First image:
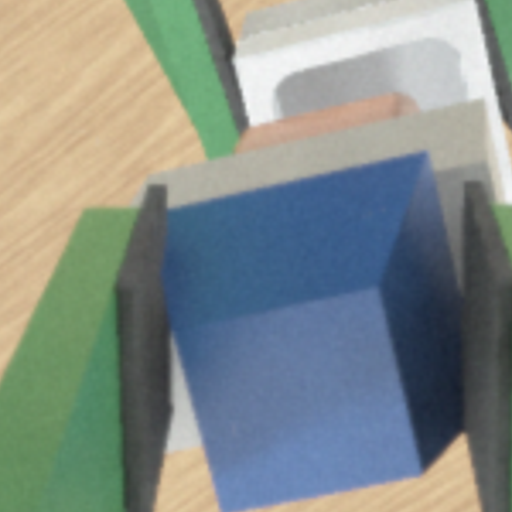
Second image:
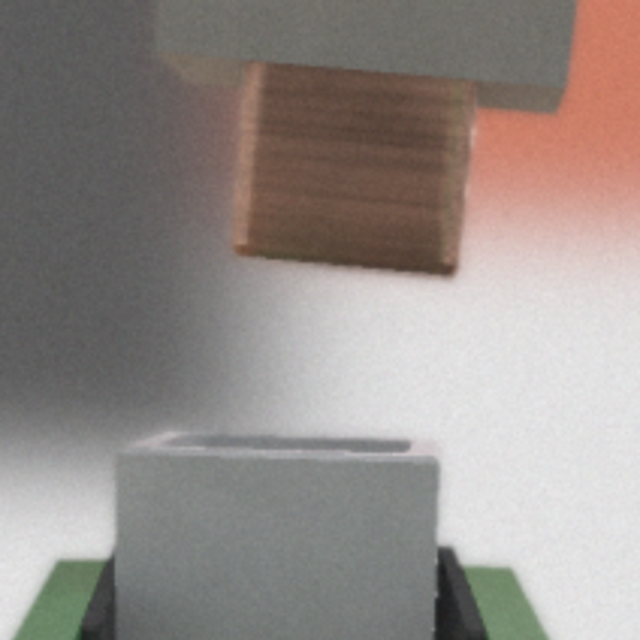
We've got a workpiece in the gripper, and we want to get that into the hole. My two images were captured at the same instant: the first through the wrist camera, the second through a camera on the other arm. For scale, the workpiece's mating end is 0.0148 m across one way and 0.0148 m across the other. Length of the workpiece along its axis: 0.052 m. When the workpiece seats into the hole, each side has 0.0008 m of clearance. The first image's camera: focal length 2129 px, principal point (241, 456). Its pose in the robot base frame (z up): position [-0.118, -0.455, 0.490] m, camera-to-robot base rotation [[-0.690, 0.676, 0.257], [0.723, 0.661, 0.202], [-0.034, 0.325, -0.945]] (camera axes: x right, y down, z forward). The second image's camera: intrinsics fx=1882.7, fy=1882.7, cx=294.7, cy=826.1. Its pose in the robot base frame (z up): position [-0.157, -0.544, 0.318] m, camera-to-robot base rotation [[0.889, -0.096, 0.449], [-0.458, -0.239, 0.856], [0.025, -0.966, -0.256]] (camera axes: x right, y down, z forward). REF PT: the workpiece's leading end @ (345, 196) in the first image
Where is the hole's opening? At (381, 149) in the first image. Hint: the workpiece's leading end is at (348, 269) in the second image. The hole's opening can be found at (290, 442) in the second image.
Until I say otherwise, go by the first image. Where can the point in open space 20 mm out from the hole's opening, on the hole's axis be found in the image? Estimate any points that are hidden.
(389, 198)
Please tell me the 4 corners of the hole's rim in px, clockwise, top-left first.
(264, 79), (455, 30), (497, 217), (311, 263)
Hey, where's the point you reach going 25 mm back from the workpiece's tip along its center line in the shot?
(326, 279)
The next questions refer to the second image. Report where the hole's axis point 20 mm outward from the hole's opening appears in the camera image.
(297, 130)
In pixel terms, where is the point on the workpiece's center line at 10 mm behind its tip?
(363, 111)
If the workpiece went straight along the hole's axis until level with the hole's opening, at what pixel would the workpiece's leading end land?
(342, 443)
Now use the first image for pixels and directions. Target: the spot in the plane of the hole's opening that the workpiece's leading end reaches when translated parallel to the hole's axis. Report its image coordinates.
(343, 168)
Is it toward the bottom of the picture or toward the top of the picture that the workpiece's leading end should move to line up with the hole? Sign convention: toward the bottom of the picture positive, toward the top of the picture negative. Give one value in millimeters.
-1.7
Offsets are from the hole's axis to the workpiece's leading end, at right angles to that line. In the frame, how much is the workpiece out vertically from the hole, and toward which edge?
1.7 mm, toward the bottom edge
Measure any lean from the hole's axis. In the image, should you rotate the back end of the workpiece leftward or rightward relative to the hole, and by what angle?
Rightward, 4°
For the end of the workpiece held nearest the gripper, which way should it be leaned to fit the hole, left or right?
right
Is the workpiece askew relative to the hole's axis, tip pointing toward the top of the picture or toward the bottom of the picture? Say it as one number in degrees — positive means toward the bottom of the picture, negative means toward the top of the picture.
-1
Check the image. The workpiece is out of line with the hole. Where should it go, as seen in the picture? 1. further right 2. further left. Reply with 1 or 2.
1
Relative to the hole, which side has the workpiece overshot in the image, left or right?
Left
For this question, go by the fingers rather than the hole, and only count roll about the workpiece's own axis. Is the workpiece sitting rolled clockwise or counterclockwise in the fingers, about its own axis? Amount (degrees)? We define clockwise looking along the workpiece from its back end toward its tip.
13° counterclockwise
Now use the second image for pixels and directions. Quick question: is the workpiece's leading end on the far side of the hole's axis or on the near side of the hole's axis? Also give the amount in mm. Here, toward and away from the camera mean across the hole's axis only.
0.6 mm to the far side
